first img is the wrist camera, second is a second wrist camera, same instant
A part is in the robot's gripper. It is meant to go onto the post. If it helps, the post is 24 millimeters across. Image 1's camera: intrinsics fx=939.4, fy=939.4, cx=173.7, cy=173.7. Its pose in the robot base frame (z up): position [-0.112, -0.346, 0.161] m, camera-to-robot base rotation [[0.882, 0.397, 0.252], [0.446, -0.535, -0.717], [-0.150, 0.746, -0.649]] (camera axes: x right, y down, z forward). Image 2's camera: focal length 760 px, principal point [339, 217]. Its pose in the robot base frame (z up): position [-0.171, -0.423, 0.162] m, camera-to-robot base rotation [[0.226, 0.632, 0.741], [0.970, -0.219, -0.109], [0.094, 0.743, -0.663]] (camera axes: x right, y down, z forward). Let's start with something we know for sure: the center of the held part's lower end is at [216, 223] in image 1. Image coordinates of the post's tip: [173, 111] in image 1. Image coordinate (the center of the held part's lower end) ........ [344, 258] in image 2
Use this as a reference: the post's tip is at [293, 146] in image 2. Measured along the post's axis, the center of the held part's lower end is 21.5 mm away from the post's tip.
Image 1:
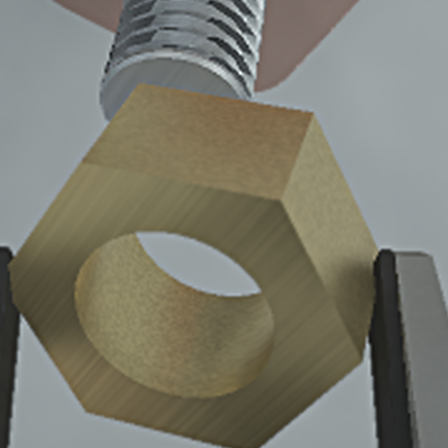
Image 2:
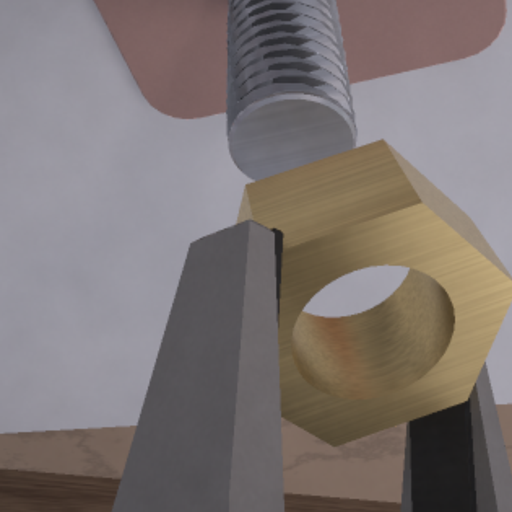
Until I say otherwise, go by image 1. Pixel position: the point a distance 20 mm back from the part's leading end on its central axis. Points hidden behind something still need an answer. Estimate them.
[173, 316]

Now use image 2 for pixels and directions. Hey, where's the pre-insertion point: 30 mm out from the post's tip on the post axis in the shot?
[303, 280]

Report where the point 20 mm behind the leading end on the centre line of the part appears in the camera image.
[373, 334]

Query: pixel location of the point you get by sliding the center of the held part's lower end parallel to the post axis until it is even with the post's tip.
[332, 167]

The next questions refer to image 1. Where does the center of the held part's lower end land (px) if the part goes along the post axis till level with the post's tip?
[233, 110]

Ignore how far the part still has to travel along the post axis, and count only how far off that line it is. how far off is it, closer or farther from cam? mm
closer, 3 mm

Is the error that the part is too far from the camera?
No

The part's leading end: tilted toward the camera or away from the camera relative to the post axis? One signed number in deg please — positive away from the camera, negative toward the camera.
15.5

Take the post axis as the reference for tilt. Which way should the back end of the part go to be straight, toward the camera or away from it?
Away from the camera, by 15.5°.

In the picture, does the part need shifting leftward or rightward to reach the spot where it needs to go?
It needs shifting leftward.

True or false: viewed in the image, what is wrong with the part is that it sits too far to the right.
True

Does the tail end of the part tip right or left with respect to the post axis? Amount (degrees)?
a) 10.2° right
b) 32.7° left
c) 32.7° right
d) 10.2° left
d

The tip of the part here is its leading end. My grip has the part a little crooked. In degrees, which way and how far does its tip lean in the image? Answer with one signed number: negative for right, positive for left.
-10.2°
